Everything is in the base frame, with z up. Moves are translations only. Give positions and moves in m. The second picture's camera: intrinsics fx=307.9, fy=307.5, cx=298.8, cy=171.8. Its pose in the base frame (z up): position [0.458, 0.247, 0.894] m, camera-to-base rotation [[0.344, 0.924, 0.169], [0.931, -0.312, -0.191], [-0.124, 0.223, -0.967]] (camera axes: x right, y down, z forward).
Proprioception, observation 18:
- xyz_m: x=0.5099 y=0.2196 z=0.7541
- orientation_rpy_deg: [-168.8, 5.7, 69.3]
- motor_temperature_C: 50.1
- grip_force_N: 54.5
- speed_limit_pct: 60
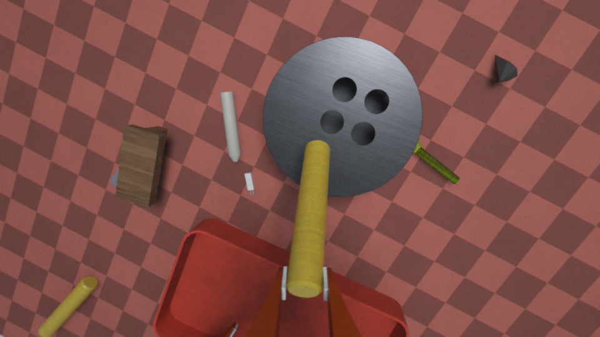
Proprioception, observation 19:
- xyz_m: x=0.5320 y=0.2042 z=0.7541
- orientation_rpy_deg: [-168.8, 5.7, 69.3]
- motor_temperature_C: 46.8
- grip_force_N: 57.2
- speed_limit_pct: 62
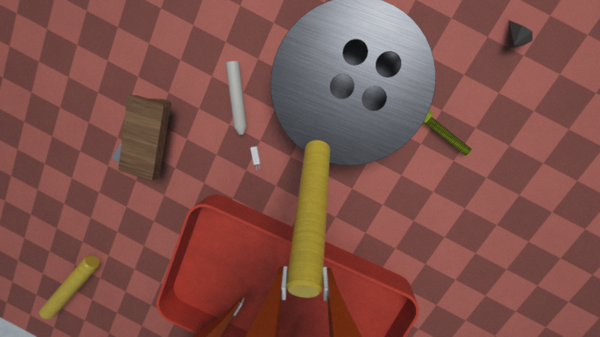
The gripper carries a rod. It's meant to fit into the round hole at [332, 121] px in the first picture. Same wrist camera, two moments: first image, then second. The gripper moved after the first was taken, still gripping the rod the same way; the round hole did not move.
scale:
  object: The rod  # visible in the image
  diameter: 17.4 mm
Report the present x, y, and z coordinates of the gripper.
x=0.5320 y=0.2042 z=0.7541
